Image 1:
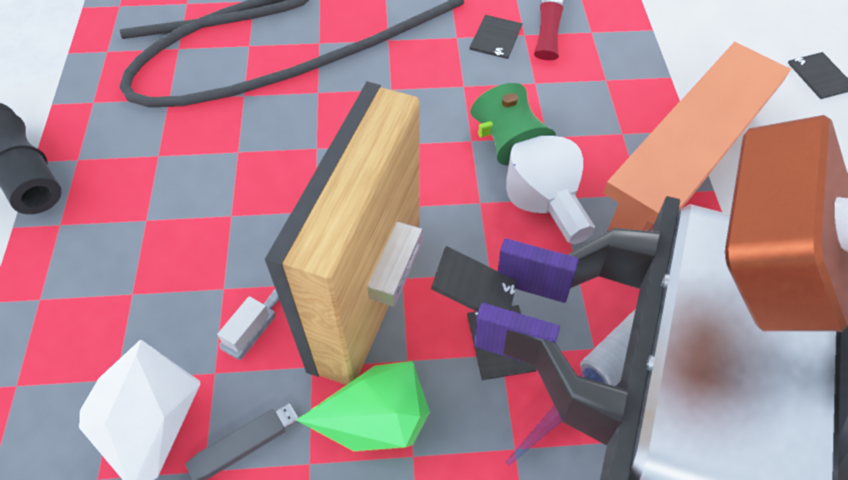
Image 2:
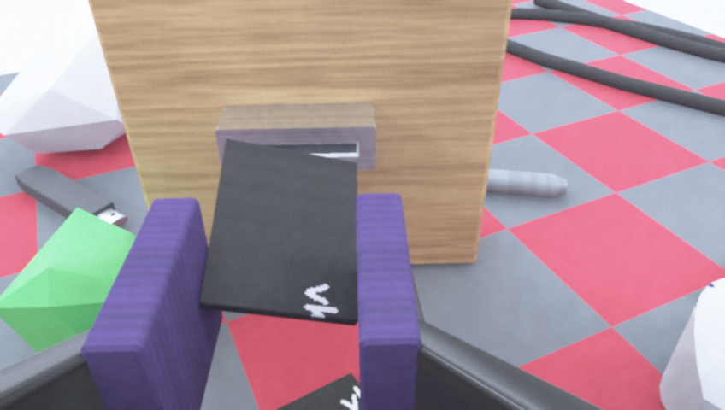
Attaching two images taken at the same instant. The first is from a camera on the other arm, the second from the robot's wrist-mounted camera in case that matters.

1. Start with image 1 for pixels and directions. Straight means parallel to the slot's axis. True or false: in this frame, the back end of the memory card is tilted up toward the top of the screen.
False
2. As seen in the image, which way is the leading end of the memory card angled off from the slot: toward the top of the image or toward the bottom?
top
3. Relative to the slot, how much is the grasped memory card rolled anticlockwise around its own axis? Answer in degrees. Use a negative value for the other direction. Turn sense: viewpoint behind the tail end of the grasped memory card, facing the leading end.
-18
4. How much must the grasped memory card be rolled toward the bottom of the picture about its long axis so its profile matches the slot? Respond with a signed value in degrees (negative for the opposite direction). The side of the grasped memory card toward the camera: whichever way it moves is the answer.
18
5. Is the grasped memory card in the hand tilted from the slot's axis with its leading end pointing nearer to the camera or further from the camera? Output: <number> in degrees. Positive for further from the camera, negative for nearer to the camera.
-15
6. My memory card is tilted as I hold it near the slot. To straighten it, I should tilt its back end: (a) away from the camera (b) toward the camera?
b
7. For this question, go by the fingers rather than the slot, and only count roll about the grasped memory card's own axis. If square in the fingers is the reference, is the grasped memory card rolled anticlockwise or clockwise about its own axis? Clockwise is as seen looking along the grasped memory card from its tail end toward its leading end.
clockwise
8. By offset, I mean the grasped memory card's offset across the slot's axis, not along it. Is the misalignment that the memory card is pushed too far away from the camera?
No
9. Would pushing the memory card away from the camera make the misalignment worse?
No
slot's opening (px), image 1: [408, 267]
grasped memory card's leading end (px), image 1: [438, 266]
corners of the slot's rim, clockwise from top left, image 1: [418, 241], [418, 244], [397, 294], [397, 291]
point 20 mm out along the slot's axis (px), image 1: [456, 282]
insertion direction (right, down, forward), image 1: [-0.94, -0.28, 0.17]
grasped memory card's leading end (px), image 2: [292, 153]
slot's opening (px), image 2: [297, 150]
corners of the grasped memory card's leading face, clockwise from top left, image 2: [226, 137], [356, 161], [353, 168], [224, 145]
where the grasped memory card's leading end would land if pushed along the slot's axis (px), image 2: [296, 121]
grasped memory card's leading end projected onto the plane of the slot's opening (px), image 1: [408, 257]
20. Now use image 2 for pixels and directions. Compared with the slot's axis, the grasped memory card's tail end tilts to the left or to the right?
right
